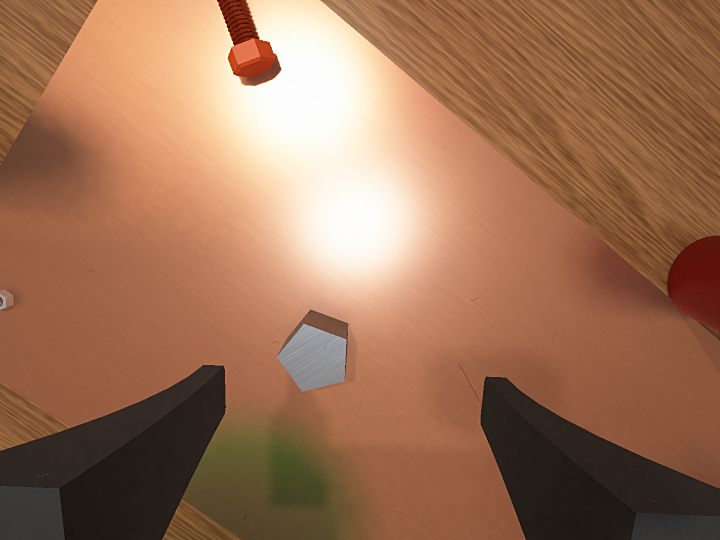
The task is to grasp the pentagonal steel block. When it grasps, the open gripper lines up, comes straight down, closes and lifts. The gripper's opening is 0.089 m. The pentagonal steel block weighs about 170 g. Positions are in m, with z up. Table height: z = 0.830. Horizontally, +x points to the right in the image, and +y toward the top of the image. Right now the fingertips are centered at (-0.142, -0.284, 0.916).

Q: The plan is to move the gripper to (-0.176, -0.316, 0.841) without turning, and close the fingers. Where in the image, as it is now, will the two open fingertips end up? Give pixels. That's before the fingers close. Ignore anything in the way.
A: (213, 376) and (376, 383)

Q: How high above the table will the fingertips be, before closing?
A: 0.011 m

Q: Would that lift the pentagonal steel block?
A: Yes

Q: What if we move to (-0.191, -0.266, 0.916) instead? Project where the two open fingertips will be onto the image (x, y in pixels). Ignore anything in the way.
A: (77, 338) and (340, 349)

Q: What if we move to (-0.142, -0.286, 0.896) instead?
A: (243, 370) and (467, 379)
